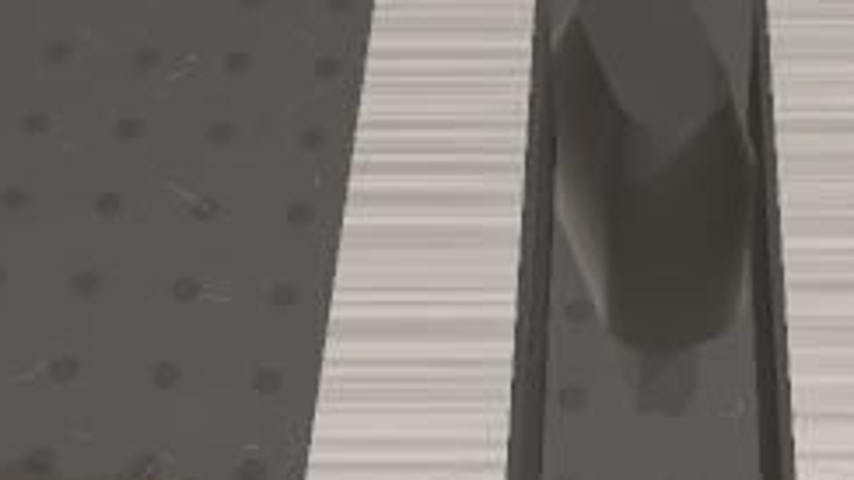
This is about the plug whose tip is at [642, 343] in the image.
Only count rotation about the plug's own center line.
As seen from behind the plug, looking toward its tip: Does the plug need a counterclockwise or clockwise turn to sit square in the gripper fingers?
Clockwise

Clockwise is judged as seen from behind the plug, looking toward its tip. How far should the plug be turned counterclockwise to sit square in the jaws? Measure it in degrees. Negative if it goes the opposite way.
-19

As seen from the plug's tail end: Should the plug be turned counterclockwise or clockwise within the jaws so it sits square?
Clockwise
